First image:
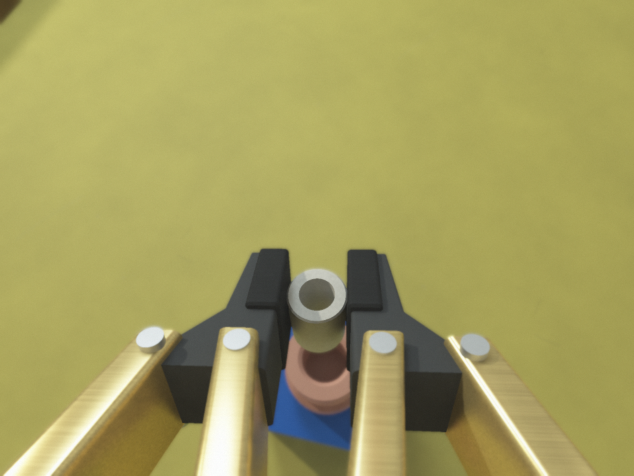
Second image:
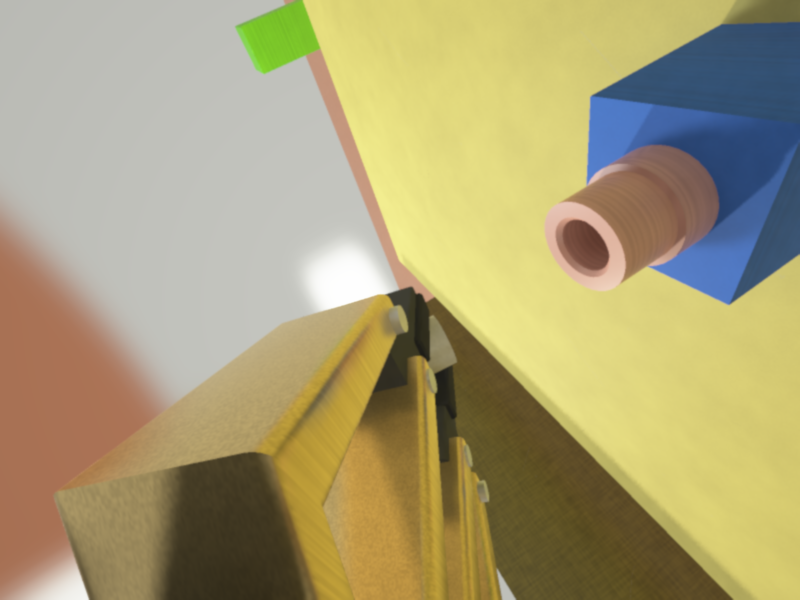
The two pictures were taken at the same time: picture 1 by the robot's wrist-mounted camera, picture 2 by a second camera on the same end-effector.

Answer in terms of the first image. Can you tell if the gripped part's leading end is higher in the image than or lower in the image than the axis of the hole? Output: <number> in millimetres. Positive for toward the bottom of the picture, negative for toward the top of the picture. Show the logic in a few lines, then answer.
Leading end at (318, 326), hole at (324, 358)
Gap along the axis ≈ 47.0 mm
Pushed straight in, it lands at (324, 363)
Its miss has a component of 5.0 px toward the bottom of the picture
Scale that way ≈ 2.92 px/mm
Offset = 5.0 / 2.92 = 1.7 mm
Final answer: 1.7
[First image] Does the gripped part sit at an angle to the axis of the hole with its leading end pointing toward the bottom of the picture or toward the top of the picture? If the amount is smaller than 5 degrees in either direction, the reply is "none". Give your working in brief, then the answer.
Leading end at (318, 326)
10 mm back along its center line: (317, 309)
If it were straight, that would be at (316, 314)
The difference has a component of 6.1 px toward the top of the picture
At about 4.23 px/mm, that's 6.1 / 4.23 = 1.4 mm
Its tail end leans asin(1.4 / 10) = 8° that way, so its leading end points toward the bottom of the picture
Final answer: Down
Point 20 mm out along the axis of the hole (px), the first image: (322, 345)
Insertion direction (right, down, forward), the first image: [0.05, 0.46, 0.89]
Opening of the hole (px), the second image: (580, 247)
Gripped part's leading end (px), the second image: (444, 338)
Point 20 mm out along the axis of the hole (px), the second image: (524, 283)
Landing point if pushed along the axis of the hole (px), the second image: (585, 249)
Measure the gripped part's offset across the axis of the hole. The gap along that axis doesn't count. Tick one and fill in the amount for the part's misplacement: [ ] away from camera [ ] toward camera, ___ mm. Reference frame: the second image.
Toward camera, 1.3 mm
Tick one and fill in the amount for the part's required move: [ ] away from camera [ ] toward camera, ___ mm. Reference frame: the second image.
Away from camera, 1.3 mm
